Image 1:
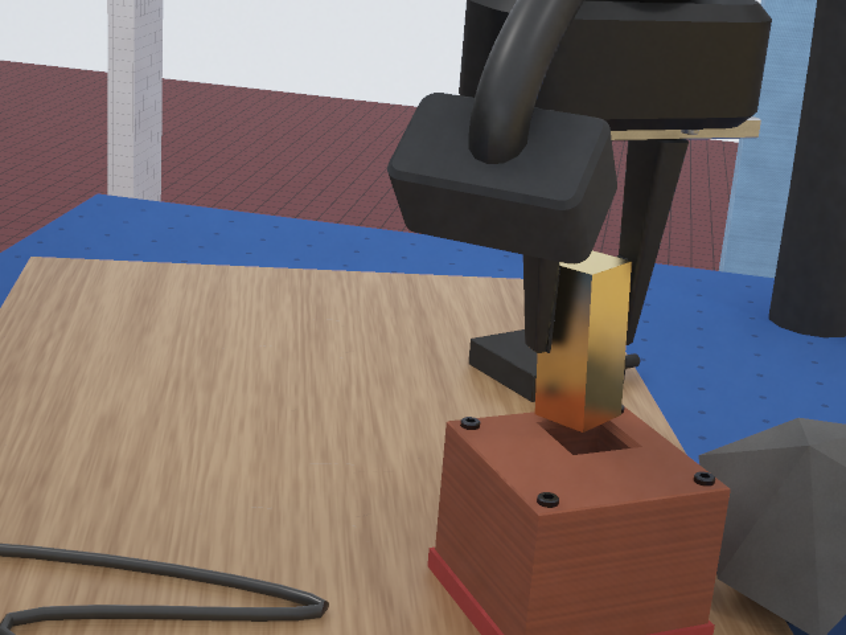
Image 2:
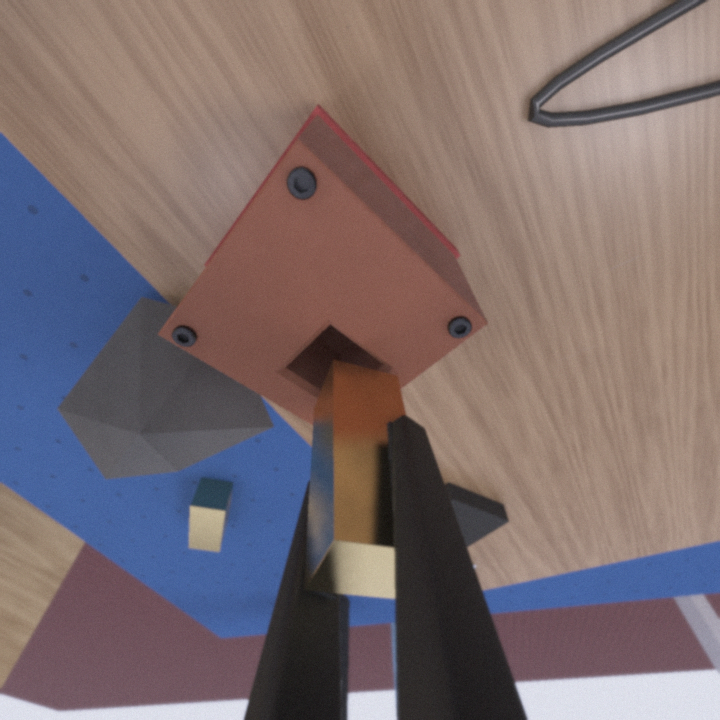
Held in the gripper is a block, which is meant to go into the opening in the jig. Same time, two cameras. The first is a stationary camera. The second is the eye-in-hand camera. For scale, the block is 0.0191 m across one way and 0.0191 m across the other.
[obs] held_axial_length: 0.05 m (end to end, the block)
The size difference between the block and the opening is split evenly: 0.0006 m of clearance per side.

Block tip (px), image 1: [577, 414]
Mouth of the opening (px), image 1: [588, 434]
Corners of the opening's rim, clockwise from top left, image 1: [544, 424], [600, 417], [634, 444], [575, 451]
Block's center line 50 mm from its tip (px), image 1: [586, 261]
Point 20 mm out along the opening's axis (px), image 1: [596, 374]
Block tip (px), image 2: [354, 392]
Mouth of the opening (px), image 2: [334, 370]
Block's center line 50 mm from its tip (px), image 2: [367, 571]
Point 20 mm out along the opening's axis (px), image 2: [329, 421]
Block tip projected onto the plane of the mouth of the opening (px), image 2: [354, 386]
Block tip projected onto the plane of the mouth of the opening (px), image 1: [576, 422]
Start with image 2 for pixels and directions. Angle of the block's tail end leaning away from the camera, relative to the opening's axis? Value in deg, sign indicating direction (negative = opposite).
-1
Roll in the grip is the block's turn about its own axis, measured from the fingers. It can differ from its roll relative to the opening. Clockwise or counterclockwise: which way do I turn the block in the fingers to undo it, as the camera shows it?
clockwise
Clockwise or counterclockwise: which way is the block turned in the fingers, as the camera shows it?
counterclockwise
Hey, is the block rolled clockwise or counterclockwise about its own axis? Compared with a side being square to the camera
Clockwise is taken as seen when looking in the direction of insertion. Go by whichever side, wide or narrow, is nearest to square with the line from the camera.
Clockwise
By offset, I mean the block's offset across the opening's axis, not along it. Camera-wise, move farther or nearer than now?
Nearer
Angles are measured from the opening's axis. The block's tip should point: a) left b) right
b
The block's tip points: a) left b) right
a
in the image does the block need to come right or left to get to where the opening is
left
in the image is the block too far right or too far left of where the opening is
too far right
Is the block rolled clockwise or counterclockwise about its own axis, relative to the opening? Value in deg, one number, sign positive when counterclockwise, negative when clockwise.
23
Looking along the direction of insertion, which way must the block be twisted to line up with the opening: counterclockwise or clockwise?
clockwise
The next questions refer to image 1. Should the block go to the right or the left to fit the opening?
It should go to the right.
